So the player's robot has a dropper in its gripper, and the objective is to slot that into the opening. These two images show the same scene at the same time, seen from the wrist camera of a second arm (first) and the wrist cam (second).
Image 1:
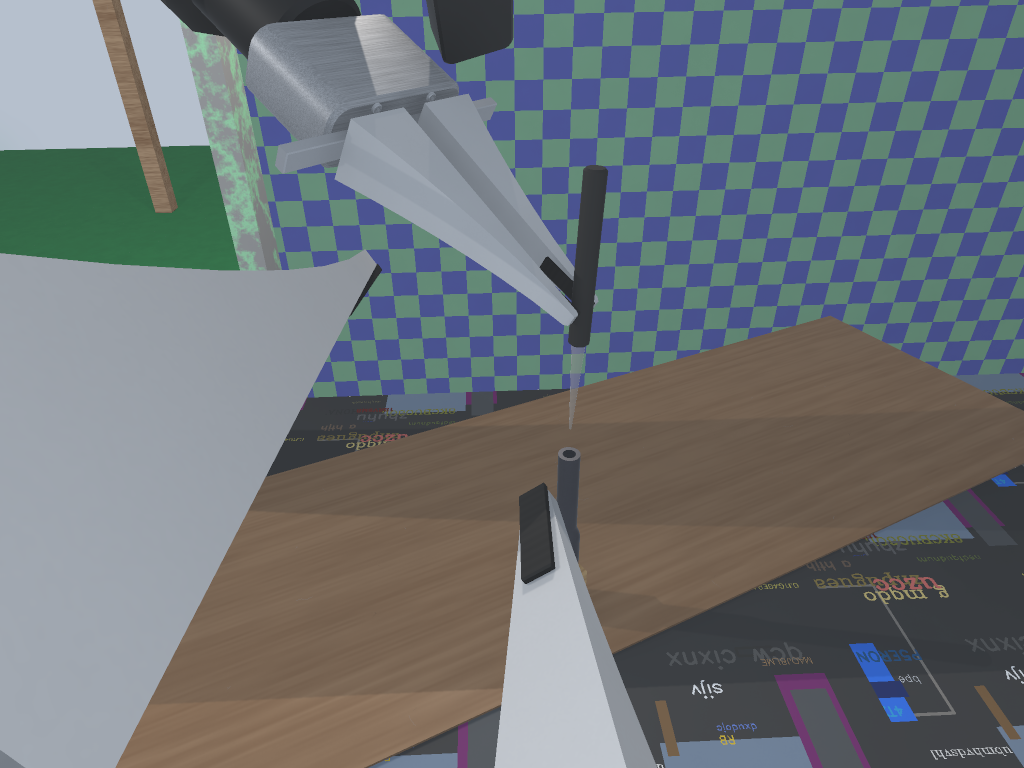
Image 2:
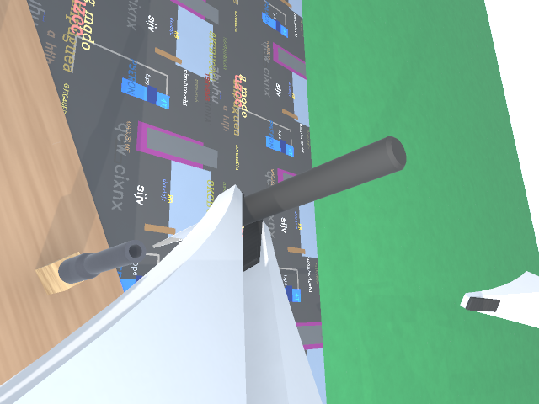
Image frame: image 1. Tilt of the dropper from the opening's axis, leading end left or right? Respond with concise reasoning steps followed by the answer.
Leading end at (570, 428)
50 mm back along its center line: (579, 337)
If it were straight, that would be at (574, 337)
The difference has a component of 5.2 px right
At about 2.26 px/mm, that's 5.2 / 2.26 = 2.3 mm
Its back end leans asin(2.3 / 50) = 3° that way, so its leading end points left
Answer: left
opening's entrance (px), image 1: (569, 453)
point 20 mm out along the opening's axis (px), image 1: (570, 421)
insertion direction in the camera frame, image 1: [0.01, 0.85, 0.53]
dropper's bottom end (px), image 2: (153, 246)
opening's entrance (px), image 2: (135, 251)
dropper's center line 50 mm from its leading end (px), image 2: (222, 219)
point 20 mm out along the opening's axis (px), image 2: (156, 244)
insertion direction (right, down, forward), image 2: [-0.71, 0.23, 0.67]
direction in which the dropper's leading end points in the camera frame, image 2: [-0.71, 0.27, 0.65]
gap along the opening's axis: 16.1 mm
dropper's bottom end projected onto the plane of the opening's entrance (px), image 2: (136, 251)
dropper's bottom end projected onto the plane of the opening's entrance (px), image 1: (569, 454)
